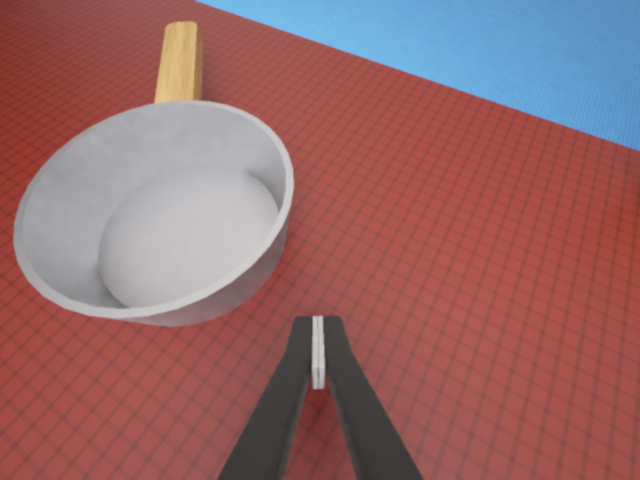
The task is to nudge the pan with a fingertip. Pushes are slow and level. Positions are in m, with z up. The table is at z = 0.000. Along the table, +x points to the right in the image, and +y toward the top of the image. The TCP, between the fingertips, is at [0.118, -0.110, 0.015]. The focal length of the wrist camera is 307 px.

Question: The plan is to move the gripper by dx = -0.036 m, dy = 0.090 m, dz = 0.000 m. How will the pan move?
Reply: It slides, and turns counterclockwise by about 35° (seen from above).

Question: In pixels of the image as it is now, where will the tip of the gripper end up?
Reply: [258, 175]

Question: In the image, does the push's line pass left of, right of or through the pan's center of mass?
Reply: Right of it
